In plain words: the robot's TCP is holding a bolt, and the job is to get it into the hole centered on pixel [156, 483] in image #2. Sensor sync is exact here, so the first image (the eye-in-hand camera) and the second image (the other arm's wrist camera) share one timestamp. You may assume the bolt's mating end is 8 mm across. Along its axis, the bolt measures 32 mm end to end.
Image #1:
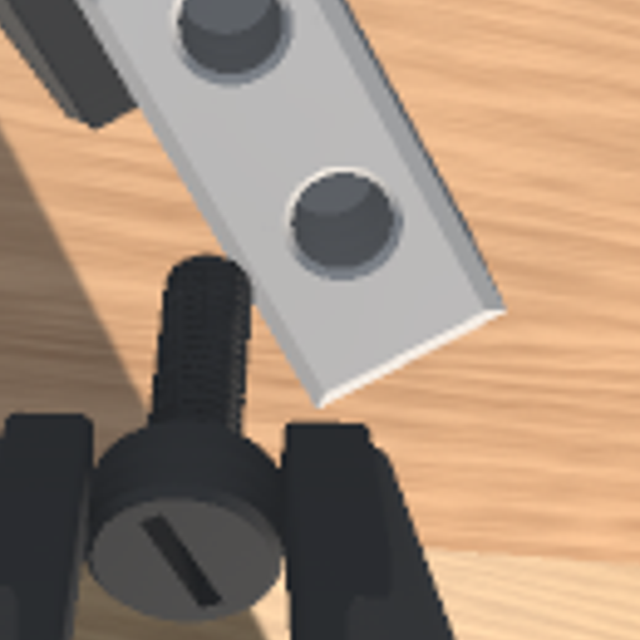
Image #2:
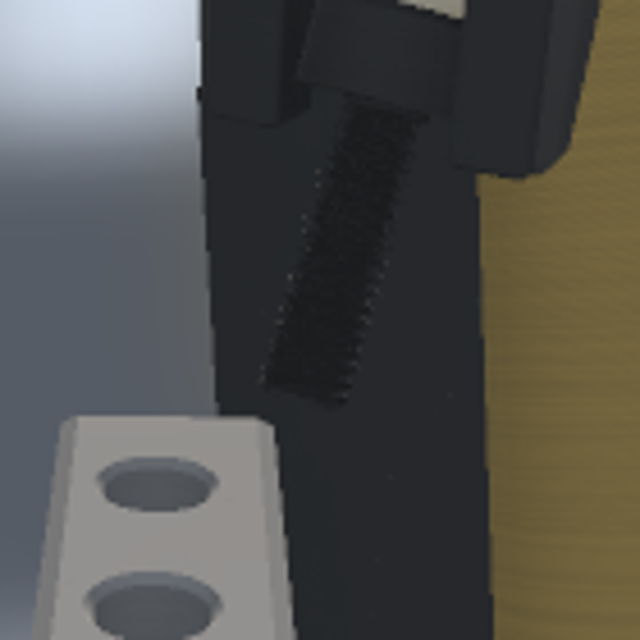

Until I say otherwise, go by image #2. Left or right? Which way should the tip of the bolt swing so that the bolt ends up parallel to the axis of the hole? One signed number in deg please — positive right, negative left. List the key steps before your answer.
Tip at (301, 397)
30 mm back along its center line: (404, 38)
If it were straight, that would be at (322, 35)
The difference has a component of 88.3 px right
At about 12.83 px/mm, that's 88.3 / 12.83 = 6.9 mm
Its tail end leans asin(6.9 / 30) = 13° that way, so its tip points left
Final answer: 13
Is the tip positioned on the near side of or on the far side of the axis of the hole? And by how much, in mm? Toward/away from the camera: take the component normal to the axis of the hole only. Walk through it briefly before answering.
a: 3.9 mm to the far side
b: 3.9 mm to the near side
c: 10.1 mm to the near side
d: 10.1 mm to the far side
Image #2: tip at (301, 397), hole at (156, 483)
Image #1: tip at (209, 286), hole at (343, 224)
Let g be the gap along the axis, d the offset away from image #2's camera, and s the offset to the right in image #2
s ≈ 12.2 mm
In image #2 it looks 7.4 mm out along the axis: 0.89 g + 0.45 d - 0.02 s = 7.4
In image #1 it looks 2.2 mm out along the axis: 0.33 g + 0.93 d + 0.19 s = 2.2
Solving: g = 10.5 mm, d = -3.9 mm
Final answer: b
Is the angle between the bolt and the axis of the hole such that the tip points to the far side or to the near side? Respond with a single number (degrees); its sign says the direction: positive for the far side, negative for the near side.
-16
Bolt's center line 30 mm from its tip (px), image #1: (184, 541)
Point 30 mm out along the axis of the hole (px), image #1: (375, 344)
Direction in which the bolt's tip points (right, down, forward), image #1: [0.06, -0.63, 0.78]
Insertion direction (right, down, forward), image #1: [-0.03, -0.32, 0.95]
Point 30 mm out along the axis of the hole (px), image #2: (162, 151)
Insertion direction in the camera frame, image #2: [-0.02, 0.88, 0.48]
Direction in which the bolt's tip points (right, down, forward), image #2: [-0.26, 0.94, 0.22]
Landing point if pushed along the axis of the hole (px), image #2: (295, 507)
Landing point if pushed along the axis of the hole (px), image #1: (206, 248)
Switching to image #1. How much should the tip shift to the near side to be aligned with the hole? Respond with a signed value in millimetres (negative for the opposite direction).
0.1
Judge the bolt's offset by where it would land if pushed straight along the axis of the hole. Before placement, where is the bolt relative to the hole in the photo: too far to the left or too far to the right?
It's too far to the left.
